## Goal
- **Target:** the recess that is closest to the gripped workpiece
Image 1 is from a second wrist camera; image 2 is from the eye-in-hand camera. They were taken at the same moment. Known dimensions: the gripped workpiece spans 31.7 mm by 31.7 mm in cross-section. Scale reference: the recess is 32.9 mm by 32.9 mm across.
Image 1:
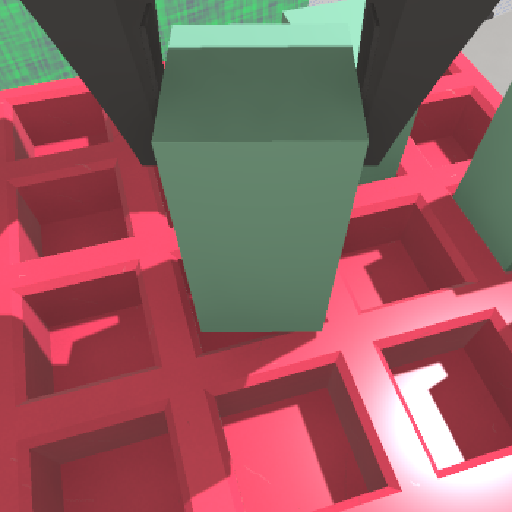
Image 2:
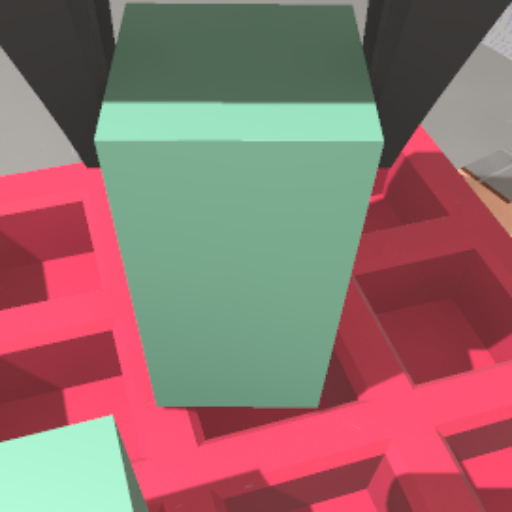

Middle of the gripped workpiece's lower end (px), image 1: (261, 282)
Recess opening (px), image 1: (244, 285)
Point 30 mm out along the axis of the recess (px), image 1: (239, 206)
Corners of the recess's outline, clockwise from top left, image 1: (176, 255), (281, 230), (319, 318), (201, 349)
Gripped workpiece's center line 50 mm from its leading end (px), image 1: (260, 114)
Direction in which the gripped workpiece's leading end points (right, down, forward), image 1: [0.01, 0.46, 0.89]
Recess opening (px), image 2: (259, 351)
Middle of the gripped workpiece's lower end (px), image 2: (237, 342)
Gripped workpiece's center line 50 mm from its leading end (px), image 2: (238, 114)
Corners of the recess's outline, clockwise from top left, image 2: (167, 311), (304, 281), (360, 394), (205, 435)
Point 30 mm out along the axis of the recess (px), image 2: (266, 244)
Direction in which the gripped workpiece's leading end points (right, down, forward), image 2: [-0.01, 0.53, 0.85]
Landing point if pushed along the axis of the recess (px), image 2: (237, 349)
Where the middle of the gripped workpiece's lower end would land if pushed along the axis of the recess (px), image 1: (261, 286)

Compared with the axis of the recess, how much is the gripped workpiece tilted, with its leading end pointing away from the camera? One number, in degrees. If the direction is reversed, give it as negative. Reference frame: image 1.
0

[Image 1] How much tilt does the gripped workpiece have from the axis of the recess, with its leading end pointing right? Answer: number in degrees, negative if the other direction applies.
0

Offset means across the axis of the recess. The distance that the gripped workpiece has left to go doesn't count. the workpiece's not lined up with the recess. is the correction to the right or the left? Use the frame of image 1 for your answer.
to the left

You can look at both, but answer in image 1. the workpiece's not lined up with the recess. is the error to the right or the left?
to the right

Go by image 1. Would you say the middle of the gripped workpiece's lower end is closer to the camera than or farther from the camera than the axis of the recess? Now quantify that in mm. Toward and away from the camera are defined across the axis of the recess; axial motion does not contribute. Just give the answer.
Closer, 1 mm

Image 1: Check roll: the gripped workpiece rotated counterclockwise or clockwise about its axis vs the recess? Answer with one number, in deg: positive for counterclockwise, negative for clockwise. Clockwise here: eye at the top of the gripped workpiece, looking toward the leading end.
-17

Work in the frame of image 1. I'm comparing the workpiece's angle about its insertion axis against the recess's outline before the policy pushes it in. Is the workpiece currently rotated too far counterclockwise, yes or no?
No.

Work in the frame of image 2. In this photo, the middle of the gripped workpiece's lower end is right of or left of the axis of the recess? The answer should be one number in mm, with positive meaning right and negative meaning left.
-5
